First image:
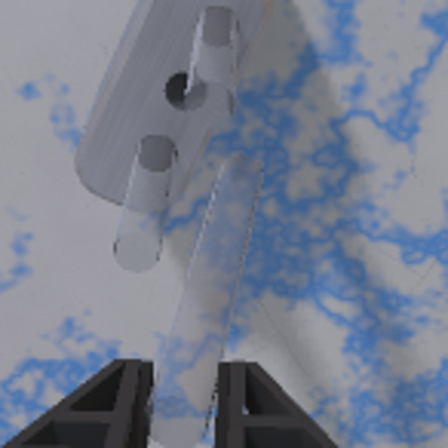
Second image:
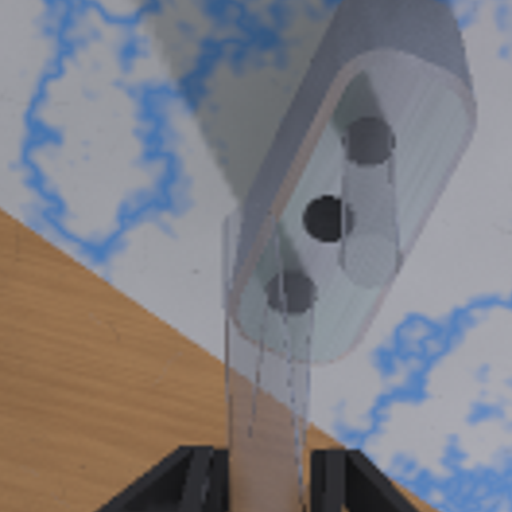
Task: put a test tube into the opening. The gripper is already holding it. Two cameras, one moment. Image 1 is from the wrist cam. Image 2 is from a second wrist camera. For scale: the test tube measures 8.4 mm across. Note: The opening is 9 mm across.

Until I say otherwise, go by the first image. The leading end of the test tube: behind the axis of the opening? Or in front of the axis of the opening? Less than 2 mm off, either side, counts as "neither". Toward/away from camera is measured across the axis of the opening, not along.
behind
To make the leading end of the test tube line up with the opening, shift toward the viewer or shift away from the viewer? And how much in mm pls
toward, 7.9 mm
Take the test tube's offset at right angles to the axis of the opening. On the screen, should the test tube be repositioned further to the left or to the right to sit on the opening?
It should be repositioned further to the left.
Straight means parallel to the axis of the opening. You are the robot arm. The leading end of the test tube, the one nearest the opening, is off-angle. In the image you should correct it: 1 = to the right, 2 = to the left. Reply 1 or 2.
2
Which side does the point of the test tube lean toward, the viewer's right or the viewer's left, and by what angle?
The viewer's right, 6.4°
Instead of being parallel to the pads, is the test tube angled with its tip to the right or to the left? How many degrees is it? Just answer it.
right, 6.4 degrees
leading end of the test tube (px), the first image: [241, 173]
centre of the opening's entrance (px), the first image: [186, 91]
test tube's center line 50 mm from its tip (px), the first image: [199, 333]
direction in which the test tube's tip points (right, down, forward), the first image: [0.14, -0.33, 0.93]
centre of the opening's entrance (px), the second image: [328, 219]
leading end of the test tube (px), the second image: [249, 225]
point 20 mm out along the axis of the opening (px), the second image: [326, 283]
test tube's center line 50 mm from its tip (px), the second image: [262, 439]
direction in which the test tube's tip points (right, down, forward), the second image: [-0.08, -0.35, 0.93]
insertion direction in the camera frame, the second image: [0.03, -0.34, 0.94]
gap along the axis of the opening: 18.4 mm
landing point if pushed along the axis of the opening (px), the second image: [258, 170]
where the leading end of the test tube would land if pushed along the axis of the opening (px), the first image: [242, 131]
